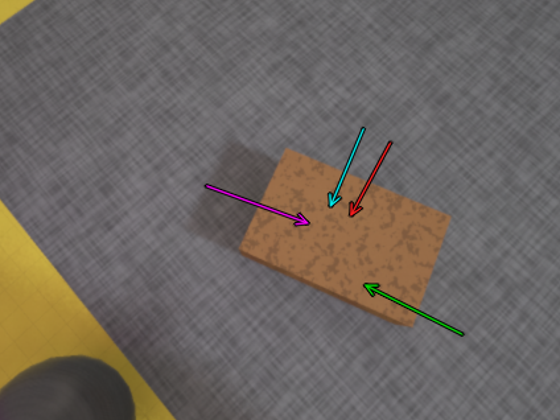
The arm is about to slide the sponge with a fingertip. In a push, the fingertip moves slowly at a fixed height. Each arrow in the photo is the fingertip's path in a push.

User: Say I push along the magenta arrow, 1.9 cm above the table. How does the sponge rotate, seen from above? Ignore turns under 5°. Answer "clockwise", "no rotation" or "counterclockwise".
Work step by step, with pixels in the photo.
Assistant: The push goes from [206, 185] to [307, 222].
In the photo, it goes mostly right.
The center of mass is at [340, 237].
The push's line passes through the center of mass.
Pushing right, through the center of mass, slides it with almost no turn.
Answer: no rotation
